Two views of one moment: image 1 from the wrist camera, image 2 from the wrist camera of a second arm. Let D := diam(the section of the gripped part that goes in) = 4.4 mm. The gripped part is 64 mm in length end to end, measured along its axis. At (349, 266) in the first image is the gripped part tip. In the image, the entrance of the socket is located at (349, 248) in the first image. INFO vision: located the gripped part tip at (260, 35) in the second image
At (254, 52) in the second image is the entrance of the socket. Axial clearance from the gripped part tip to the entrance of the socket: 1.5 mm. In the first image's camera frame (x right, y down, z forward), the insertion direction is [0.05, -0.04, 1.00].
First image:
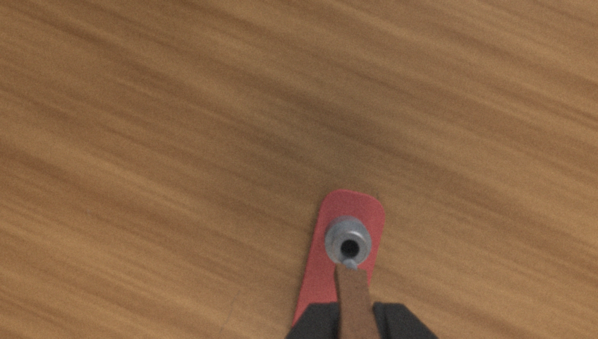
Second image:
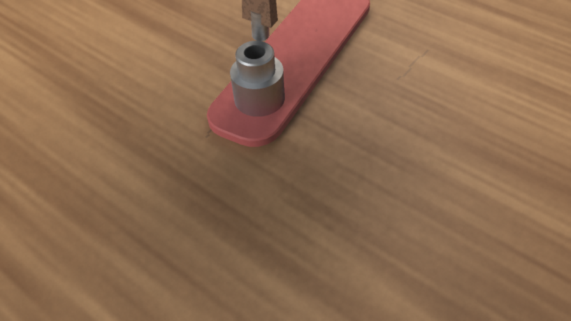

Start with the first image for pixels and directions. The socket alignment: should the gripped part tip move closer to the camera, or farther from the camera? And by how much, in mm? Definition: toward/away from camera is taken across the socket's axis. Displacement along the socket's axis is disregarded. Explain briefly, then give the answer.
The first image: leading end at (349, 266), socket at (349, 248)
The second image: leading end at (260, 35), socket at (254, 52)
Let g be the gap along the axis, d the offset away from the first image's camera, and s the offset to the right in the first image
s ≈ -1.7 mm
In the first image it looks 4.5 mm out along the axis: 0.25 g + 0.97 d + 0.03 s = 4.5
In the second image it looks 3.9 mm out along the axis: 0.77 g + 0.63 d + 0.05 s = 3.9
Solving: g = 1.7 mm, d = 4.3 mm
Answer: closer, 4.3 mm

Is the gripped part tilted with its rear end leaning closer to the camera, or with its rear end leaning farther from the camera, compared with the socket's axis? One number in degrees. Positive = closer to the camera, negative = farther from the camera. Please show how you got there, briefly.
If it were straight, the gripped part would be seen about 17° from end-on
It's seen about 16° from end-on
Its rear end leans 17 - 16 = 1° closer to the camera, so its leading end points farther from the camera
Answer: 1

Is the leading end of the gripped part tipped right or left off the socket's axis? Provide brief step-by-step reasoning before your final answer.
Leading end at (349, 266)
30 mm back along its center line: (354, 310)
If it were straight, that would be at (361, 310)
The difference has a component of 6.2 px left
At about 5.05 px/mm, that's 6.2 / 5.05 = 1.2 mm
Its rear end leans asin(1.2 / 30) = 2° that way, so its leading end points right
Answer: right
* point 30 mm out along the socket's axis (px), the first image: (362, 284)
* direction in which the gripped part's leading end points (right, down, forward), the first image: [0.09, -0.04, 1.00]
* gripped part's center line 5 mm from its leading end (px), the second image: (259, 19)
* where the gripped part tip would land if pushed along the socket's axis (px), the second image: (261, 40)
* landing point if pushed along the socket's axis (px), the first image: (348, 265)

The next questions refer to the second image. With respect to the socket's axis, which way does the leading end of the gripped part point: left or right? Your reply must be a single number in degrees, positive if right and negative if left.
-2
